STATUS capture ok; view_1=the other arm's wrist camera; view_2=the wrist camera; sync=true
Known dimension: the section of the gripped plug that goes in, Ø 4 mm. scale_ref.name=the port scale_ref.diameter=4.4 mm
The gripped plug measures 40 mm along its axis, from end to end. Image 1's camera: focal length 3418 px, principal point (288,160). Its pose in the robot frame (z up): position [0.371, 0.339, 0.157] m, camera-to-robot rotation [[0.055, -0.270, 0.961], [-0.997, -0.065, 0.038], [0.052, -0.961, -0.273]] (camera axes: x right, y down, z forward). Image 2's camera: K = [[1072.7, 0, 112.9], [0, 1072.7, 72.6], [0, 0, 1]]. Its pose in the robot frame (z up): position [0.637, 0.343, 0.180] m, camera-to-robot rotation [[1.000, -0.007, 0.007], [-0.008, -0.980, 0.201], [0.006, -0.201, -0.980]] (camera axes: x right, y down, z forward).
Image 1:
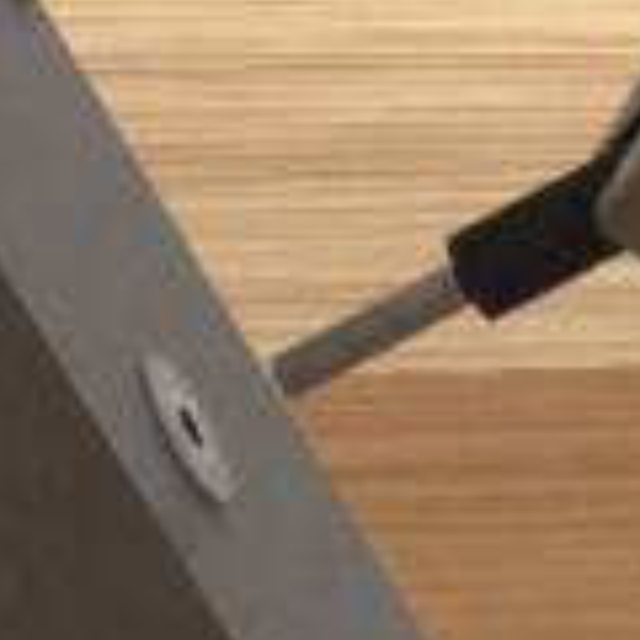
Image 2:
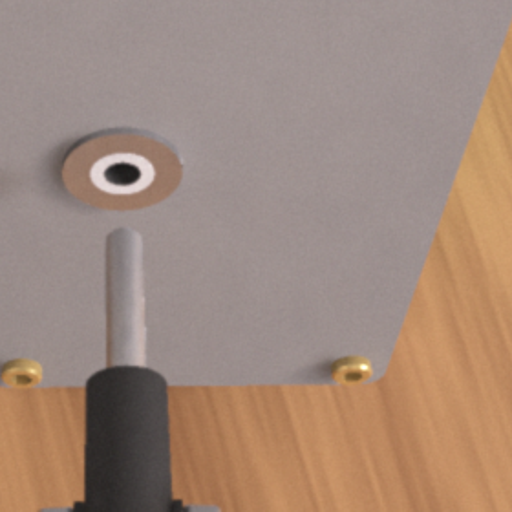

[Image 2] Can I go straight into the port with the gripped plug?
Yes. It's lined up and straight, so push it straight in.

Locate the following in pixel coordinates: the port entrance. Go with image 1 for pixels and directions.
(190,427)

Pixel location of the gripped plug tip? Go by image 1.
(279,380)

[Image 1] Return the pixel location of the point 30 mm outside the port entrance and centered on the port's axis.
(504,261)

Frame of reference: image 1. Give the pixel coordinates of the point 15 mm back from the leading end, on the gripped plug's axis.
(436,296)

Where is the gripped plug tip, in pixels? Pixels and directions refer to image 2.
(123,235)

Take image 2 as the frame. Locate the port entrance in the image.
(122,174)

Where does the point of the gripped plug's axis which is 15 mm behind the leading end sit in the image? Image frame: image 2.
(125,358)

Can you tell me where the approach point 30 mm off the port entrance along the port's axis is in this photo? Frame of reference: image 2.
(127,418)

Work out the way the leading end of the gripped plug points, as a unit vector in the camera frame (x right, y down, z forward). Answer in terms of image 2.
[-0.01, -0.71, 0.70]

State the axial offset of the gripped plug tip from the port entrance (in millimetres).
8.6 mm

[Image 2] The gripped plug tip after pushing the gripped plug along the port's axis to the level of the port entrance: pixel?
(122,173)

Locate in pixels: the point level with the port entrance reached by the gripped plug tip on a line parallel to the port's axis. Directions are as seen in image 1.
(190,427)
